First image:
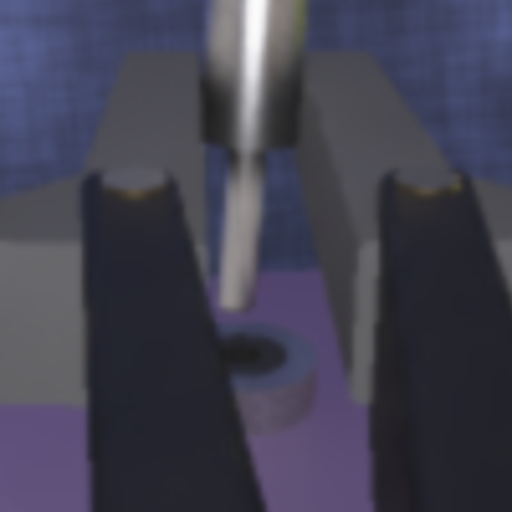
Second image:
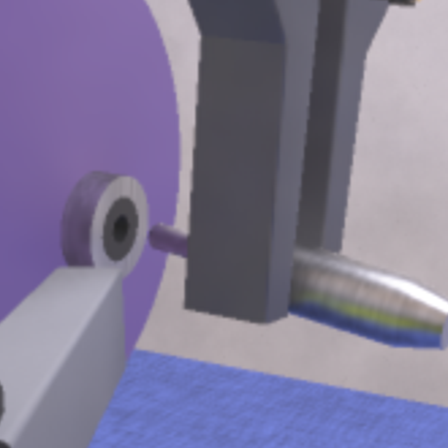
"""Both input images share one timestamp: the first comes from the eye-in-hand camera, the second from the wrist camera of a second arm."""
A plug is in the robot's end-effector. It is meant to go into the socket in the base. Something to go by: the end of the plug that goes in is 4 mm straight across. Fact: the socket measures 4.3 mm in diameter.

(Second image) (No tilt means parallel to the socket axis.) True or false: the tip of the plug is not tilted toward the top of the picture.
False
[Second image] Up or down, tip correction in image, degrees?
Down 6°
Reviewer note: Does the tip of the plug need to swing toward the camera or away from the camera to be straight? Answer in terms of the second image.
The tip needs to swing 2° toward the camera.
